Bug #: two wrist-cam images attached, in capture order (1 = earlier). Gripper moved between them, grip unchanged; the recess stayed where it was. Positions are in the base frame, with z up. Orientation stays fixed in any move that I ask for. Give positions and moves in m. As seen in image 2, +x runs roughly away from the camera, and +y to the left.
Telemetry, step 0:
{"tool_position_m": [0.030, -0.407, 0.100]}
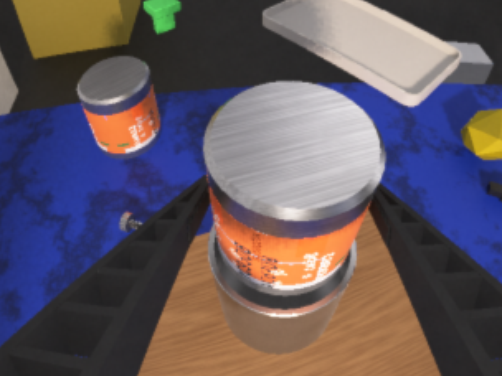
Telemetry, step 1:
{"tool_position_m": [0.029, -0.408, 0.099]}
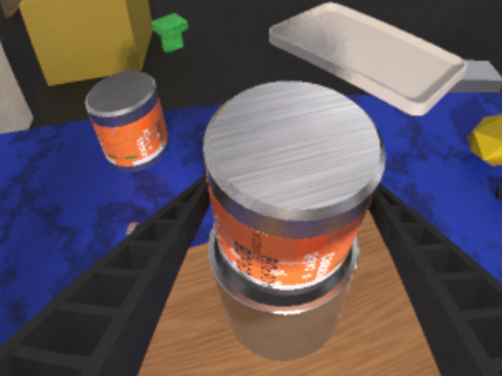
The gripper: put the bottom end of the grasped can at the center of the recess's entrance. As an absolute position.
[0.027, -0.408, 0.097]

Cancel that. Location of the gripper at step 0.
[0.030, -0.407, 0.100]
